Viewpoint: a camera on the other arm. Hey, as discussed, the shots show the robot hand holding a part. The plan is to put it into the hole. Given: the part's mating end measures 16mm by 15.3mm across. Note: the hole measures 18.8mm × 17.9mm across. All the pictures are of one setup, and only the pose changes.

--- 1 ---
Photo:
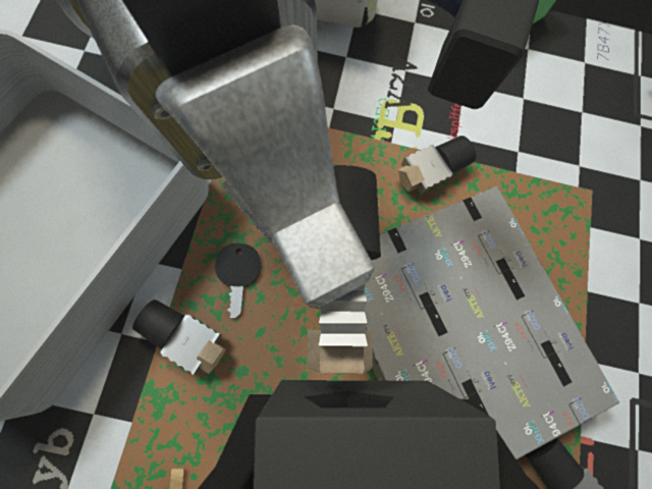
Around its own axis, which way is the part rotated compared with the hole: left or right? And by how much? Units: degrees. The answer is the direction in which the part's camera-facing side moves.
0°

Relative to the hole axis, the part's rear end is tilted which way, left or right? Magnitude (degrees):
0°

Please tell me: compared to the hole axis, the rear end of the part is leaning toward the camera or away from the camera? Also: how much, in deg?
Away, 1°

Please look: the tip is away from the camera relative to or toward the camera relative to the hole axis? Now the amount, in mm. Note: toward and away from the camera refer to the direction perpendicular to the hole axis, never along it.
Away, 7 mm

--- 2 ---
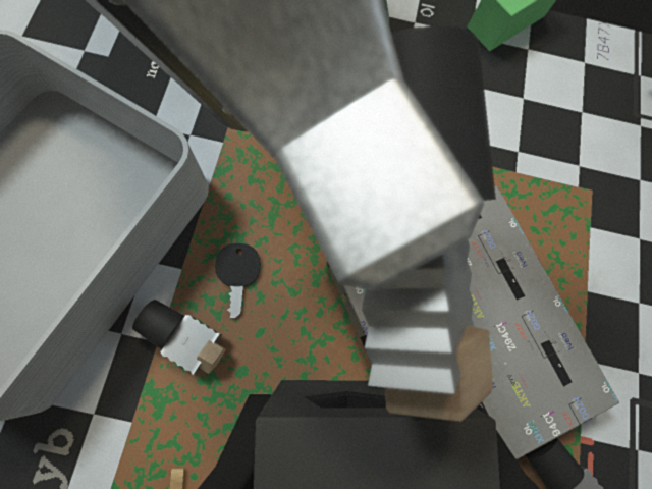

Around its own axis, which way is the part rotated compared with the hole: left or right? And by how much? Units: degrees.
Left, 26°

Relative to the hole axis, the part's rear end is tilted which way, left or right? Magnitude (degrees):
Left, 4°

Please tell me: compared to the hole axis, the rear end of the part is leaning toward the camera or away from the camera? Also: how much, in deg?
Toward, 14°

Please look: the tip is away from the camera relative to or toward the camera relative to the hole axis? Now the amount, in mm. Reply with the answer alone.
Toward, 32 mm

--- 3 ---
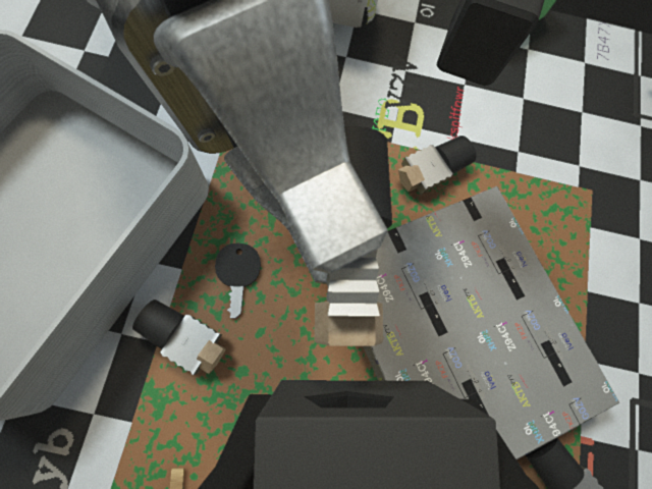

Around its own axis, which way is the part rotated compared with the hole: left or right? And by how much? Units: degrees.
0°

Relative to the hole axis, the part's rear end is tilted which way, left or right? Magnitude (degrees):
0°

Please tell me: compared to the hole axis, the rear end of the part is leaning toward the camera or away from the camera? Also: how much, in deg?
0°

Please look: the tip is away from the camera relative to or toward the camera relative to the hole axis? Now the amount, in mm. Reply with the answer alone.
0 mm

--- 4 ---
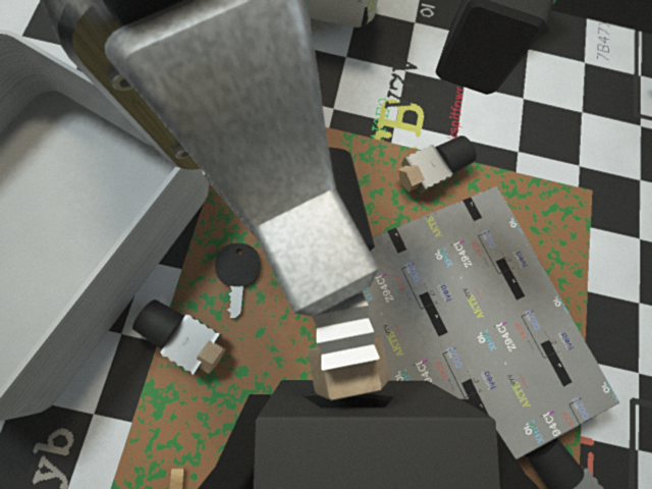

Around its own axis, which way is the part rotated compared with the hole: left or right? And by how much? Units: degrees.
Left, 1°

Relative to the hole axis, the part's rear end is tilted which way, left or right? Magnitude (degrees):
Left, 11°

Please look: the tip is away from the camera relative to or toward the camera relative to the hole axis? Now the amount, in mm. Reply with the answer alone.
Toward, 9 mm

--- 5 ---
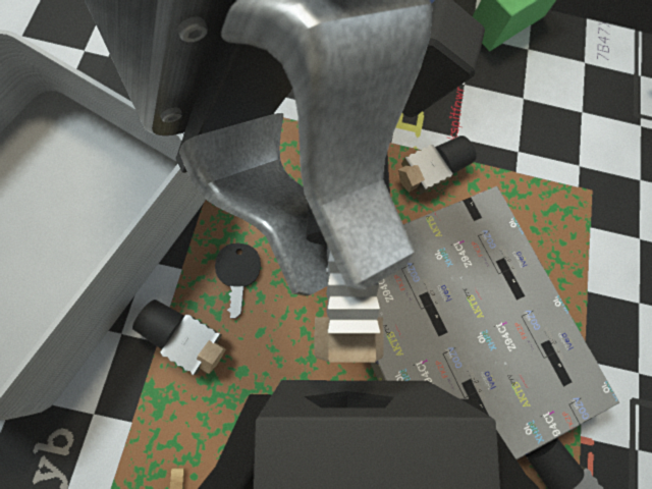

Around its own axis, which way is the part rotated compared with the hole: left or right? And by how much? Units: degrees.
0°

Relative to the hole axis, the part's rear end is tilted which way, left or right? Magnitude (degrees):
0°

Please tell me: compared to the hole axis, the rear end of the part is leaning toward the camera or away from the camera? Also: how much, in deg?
0°

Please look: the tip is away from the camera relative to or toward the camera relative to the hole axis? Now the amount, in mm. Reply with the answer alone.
0 mm

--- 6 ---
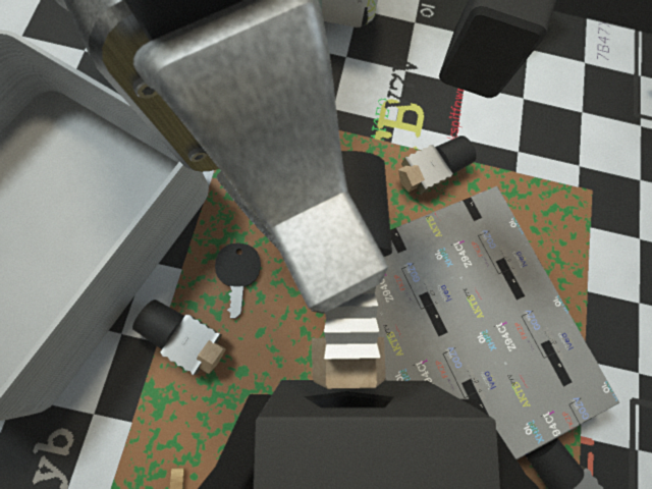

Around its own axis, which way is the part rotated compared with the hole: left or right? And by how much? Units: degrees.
Left, 1°

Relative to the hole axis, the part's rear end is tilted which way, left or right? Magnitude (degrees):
Left, 1°

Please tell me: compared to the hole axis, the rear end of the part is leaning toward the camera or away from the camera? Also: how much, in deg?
0°

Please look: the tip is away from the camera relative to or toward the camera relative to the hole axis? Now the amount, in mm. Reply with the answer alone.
Toward, 5 mm

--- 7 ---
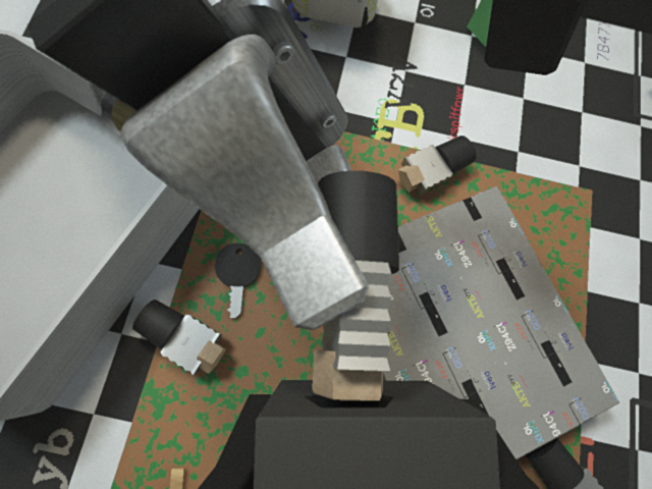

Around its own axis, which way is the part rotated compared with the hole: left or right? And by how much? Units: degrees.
Right, 7°

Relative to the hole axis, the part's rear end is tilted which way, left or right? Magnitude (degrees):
Right, 2°

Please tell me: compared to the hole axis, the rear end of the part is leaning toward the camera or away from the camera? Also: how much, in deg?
Away, 3°

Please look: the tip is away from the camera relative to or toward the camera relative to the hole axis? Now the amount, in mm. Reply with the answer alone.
Toward, 2 mm

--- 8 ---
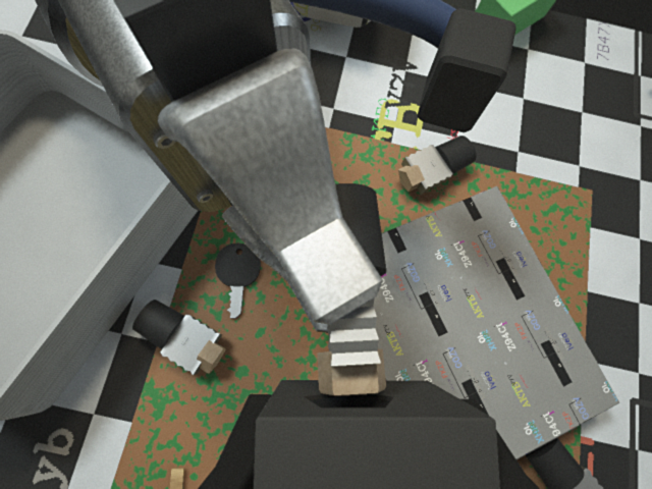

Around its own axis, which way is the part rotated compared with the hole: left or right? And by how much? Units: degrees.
0°

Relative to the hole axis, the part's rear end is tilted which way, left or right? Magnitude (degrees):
Left, 4°

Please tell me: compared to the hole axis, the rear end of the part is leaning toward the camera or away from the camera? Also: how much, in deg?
Away, 5°

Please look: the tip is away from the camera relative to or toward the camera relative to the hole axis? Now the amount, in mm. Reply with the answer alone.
Away, 4 mm
